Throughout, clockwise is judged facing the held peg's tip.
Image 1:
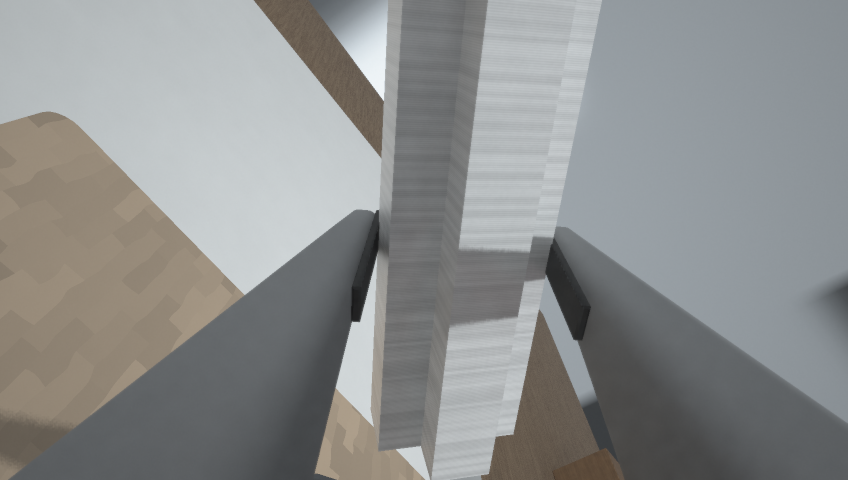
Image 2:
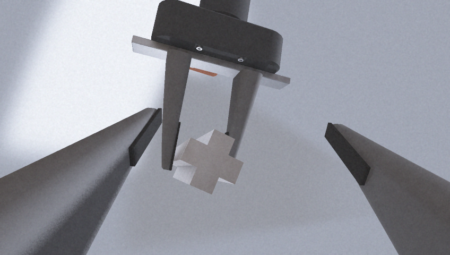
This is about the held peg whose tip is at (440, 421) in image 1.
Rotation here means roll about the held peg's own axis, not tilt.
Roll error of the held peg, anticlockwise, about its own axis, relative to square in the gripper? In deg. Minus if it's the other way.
-15
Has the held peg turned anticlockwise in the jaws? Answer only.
No
